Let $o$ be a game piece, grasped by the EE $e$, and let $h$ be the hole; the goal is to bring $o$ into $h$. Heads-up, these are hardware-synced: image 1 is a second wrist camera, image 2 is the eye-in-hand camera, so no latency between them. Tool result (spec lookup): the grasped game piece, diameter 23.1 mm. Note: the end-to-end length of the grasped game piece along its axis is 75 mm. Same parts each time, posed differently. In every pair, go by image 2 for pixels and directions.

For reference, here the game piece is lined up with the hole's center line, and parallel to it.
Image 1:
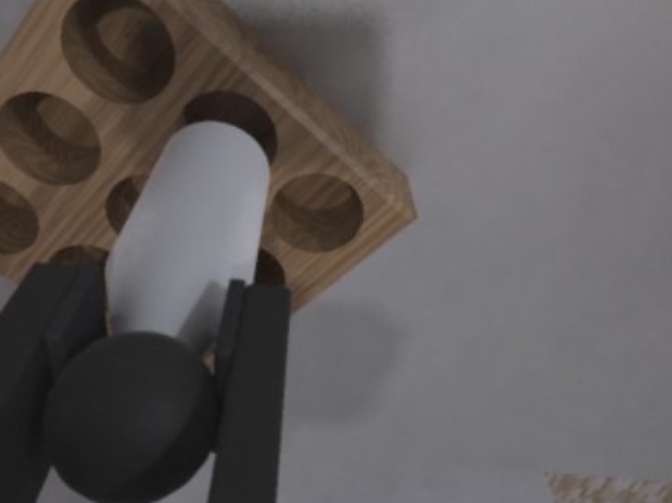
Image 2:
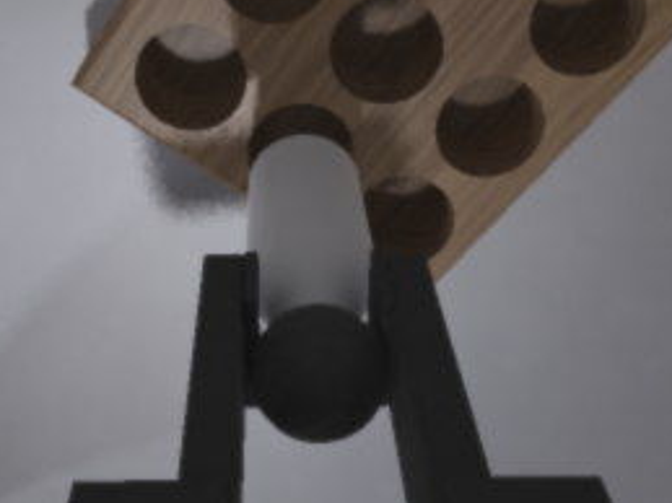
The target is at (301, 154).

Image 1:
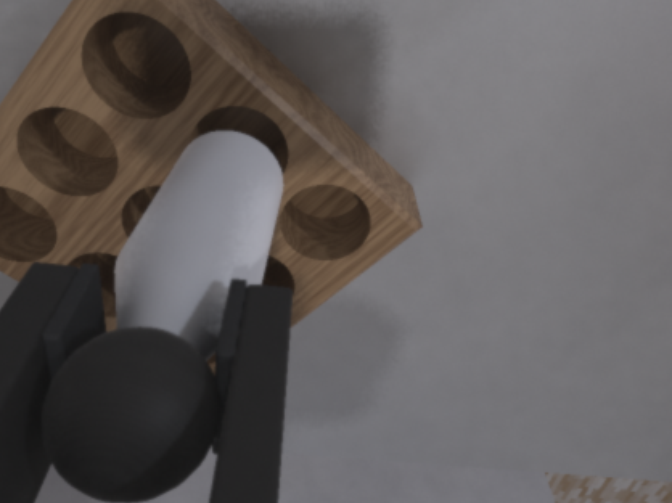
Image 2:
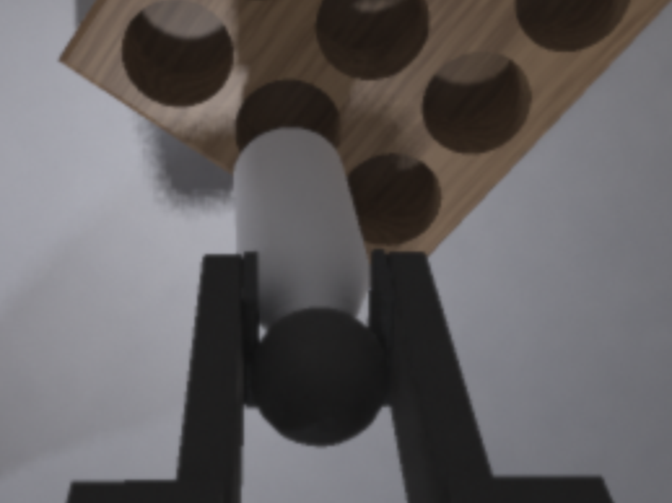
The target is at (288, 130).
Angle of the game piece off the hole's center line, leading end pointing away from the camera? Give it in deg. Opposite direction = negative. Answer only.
-2.3
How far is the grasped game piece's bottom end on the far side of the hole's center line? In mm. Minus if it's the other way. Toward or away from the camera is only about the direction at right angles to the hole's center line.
+2.7
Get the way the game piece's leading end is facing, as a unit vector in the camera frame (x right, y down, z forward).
[-0.05, -0.51, 0.86]
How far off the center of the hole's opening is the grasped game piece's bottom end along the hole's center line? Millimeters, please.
18.6 mm

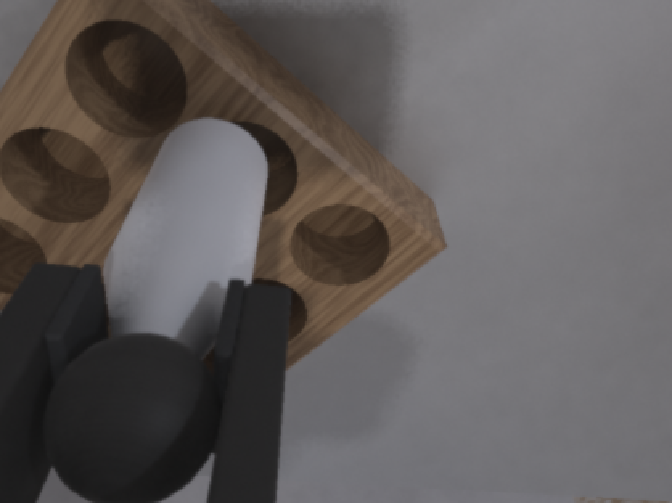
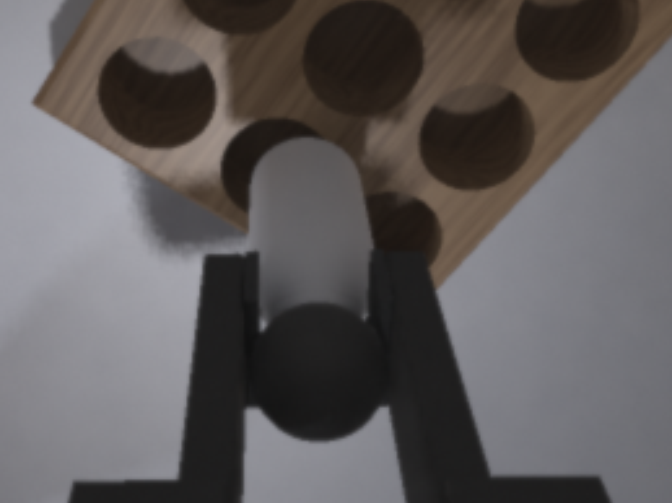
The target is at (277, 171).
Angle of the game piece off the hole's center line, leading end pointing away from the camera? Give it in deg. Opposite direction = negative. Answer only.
+0.9
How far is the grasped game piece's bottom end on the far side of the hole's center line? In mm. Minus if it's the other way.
+2.6
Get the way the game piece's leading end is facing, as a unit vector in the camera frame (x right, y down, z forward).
[0.00, -0.47, 0.88]
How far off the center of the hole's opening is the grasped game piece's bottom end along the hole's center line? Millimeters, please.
3.5 mm

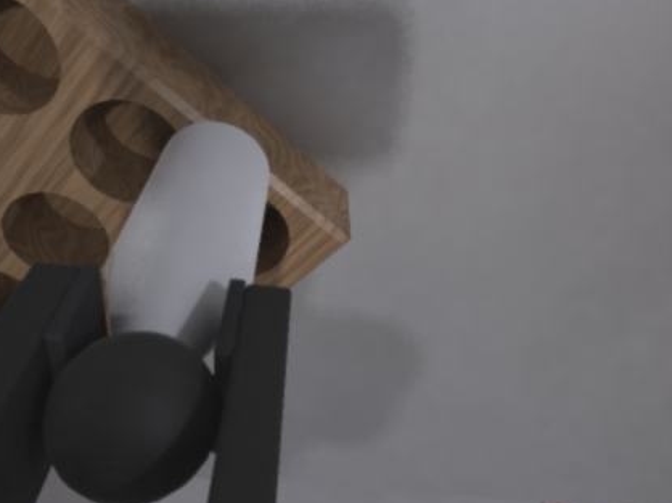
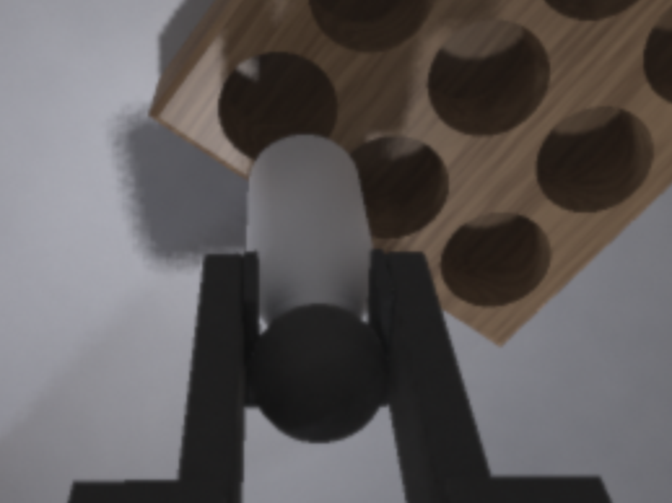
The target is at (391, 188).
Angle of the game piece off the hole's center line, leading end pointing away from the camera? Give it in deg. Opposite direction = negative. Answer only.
0.0
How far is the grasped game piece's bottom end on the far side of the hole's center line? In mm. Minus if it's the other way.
-4.7
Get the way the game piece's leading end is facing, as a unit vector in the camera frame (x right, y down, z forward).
[0.00, -0.48, 0.88]
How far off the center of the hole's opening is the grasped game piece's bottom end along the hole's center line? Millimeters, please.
0.2 mm

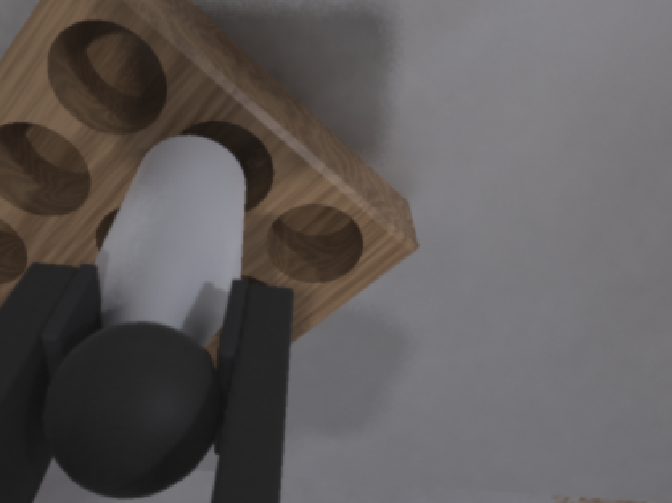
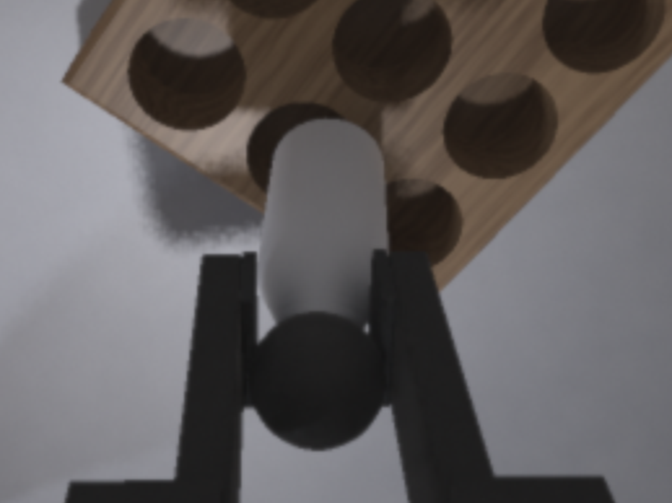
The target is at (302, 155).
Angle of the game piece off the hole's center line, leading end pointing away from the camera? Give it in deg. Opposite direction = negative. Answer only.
-4.4
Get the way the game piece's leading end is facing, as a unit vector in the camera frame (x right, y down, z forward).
[0.08, -0.55, 0.83]
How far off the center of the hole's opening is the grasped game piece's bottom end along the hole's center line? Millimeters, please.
7.2 mm
